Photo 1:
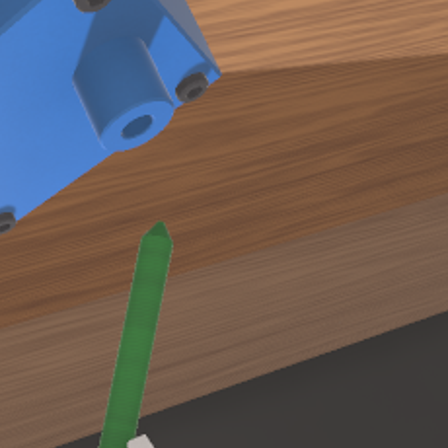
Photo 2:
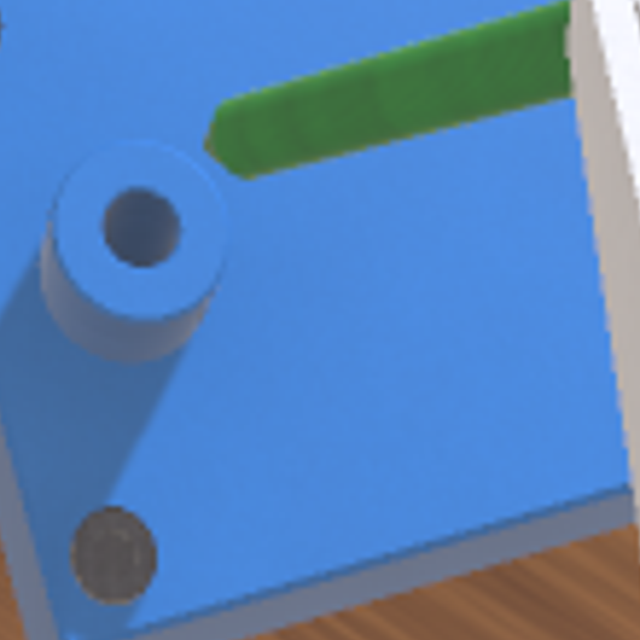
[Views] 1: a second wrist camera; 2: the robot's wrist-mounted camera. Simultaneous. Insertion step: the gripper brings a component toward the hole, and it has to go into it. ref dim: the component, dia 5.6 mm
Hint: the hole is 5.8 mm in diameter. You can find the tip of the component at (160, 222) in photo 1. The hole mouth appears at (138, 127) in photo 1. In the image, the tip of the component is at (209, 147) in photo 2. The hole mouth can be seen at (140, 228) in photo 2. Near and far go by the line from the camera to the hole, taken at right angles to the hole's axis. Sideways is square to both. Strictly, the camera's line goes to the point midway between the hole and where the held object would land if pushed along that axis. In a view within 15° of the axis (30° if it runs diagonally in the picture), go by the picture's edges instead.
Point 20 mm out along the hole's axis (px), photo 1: (186, 229)
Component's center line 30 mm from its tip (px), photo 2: (537, 56)
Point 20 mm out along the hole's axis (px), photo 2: (169, 145)
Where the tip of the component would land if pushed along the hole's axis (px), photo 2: (182, 215)
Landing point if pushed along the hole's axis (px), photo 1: (122, 139)
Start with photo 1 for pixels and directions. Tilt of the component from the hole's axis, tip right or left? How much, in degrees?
Right, 35°
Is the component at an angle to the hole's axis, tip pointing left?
No
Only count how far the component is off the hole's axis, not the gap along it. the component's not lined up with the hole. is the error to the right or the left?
to the left
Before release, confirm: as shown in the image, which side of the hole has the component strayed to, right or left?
Left
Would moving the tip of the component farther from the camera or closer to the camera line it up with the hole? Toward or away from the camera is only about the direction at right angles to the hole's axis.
Closer
